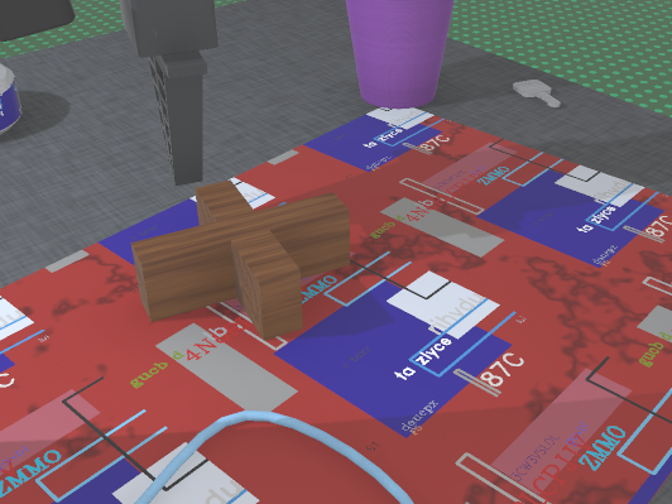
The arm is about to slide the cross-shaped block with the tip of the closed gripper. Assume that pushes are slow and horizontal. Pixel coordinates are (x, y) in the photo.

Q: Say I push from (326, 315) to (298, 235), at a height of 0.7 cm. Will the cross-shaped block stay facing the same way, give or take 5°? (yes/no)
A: no
